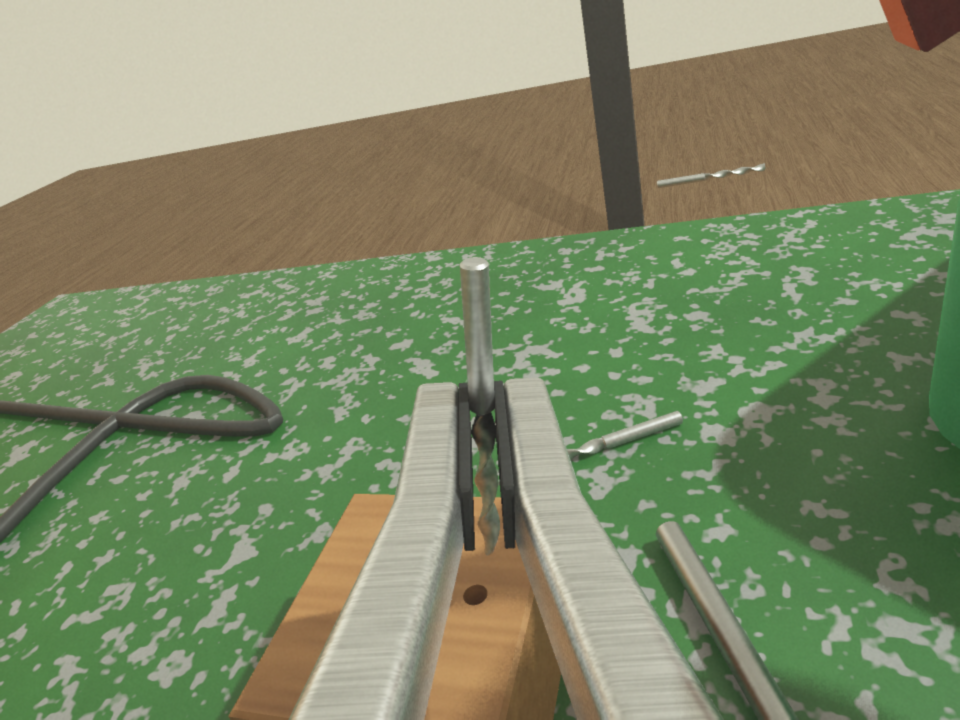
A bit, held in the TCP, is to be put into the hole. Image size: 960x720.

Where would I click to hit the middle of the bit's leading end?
(489, 547)

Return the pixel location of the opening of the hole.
(475, 594)

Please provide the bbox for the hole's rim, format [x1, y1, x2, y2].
[463, 584, 487, 605]

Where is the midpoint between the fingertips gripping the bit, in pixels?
(482, 409)

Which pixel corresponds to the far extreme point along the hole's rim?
(472, 585)

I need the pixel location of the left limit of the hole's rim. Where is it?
(463, 598)

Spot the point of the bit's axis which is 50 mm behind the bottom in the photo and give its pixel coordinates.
(477, 319)

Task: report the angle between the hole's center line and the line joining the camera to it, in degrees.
42°

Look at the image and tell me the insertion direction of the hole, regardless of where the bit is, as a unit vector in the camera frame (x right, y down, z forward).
[0.21, 0.84, 0.51]

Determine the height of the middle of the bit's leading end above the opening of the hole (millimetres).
12 mm

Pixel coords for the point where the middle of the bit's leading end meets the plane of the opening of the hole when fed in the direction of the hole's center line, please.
(501, 587)

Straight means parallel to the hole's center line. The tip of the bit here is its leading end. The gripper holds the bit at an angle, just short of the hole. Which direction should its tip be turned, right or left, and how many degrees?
Right, 9 degrees

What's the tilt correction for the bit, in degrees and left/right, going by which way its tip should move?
9° right
